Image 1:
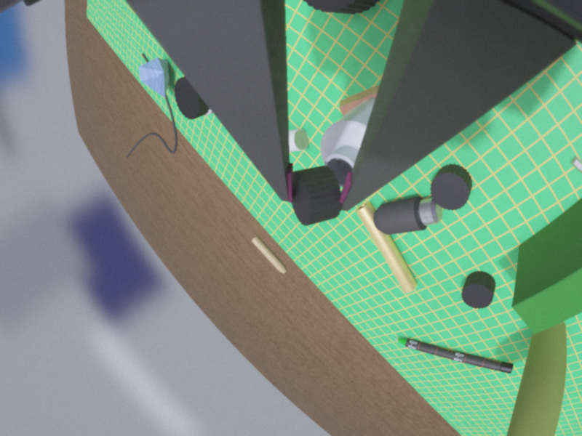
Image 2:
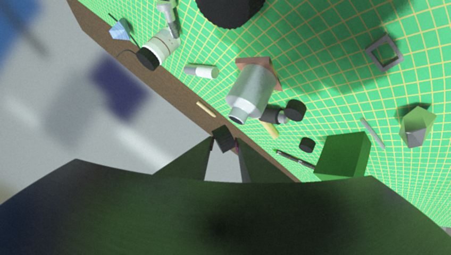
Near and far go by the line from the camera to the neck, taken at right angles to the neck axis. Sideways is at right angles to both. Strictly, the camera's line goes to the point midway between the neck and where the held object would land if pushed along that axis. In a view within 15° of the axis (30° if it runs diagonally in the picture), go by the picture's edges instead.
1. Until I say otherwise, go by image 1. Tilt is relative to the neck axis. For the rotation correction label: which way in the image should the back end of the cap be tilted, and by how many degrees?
Right, 30.4°
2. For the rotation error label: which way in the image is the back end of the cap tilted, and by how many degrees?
Left, 30.4°
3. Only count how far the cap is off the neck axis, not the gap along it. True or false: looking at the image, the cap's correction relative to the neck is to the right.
False
